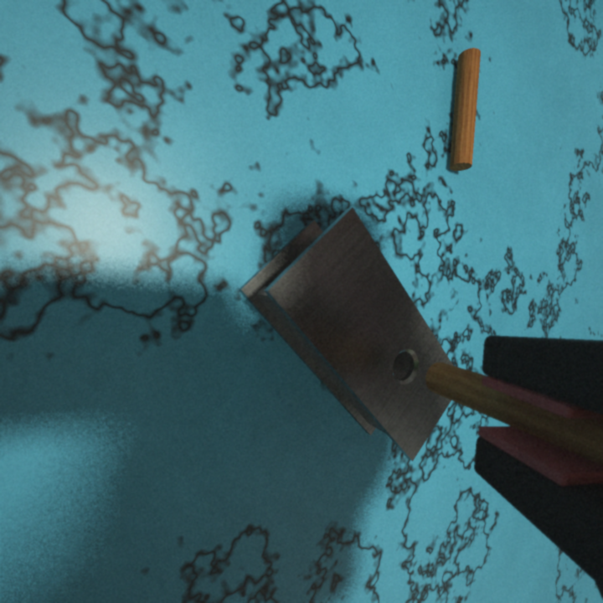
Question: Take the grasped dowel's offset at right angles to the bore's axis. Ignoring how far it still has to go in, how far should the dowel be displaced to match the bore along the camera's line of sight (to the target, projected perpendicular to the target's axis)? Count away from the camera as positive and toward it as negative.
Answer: +1.2 mm

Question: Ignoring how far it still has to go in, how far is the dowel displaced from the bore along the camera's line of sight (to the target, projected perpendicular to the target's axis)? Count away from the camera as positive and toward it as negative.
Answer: -1.2 mm

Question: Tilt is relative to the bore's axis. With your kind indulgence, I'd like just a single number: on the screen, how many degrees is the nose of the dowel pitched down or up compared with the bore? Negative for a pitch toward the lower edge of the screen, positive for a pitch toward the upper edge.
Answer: +3°

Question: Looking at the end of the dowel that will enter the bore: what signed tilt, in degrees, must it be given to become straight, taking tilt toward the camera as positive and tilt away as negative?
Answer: 9°

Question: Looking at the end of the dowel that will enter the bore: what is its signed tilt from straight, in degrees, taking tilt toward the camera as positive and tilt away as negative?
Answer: -9°
